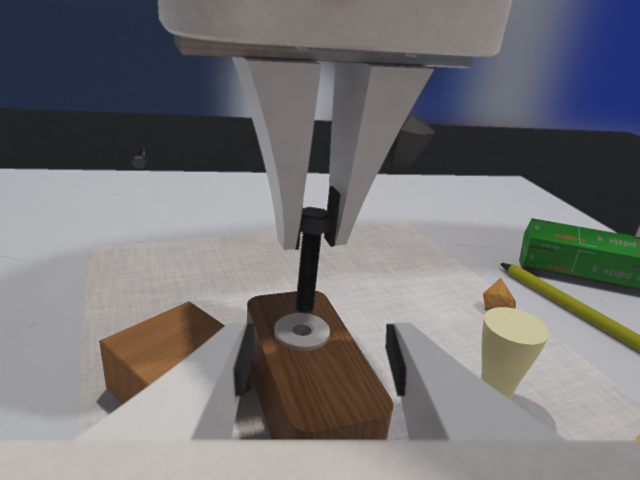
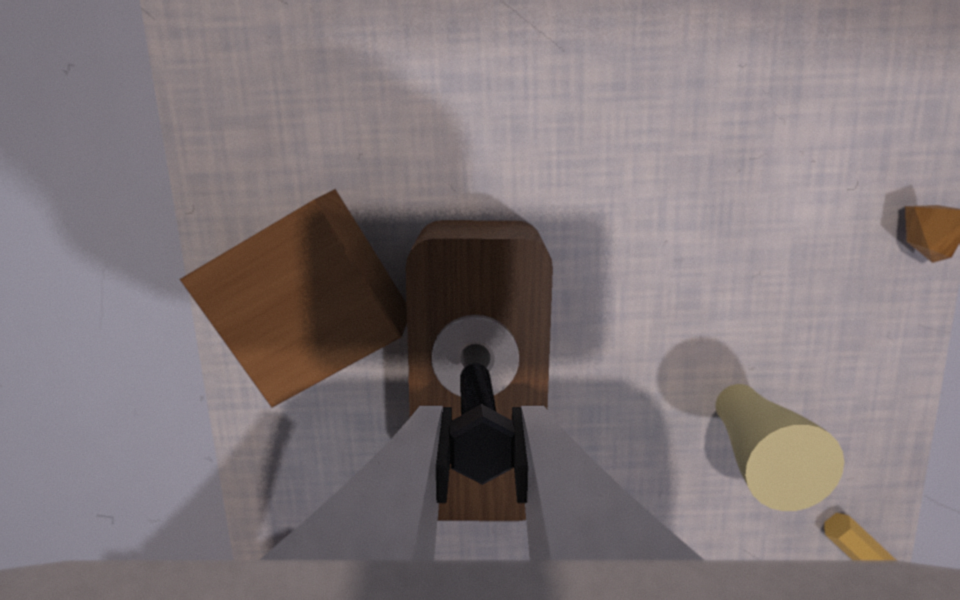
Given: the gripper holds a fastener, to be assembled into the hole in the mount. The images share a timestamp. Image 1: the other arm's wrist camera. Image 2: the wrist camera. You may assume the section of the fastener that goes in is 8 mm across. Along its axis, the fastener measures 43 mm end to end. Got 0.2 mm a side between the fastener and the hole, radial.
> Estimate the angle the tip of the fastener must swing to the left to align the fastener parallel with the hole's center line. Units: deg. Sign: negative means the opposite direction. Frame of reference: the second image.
-2

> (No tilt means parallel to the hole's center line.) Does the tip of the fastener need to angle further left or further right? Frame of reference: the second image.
Further right

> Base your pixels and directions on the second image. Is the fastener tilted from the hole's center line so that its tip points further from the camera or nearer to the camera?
Further

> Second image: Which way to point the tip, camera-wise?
Toward the camera.
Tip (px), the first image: (304, 308)
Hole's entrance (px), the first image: (302, 328)
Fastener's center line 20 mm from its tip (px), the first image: (308, 265)
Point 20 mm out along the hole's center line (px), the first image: (305, 288)
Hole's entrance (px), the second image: (475, 359)
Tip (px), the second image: (475, 376)
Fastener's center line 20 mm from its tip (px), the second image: (478, 406)
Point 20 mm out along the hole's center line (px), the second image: (474, 389)
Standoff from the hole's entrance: 10.4 mm
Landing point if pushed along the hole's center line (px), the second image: (475, 361)
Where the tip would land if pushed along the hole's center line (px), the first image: (302, 329)
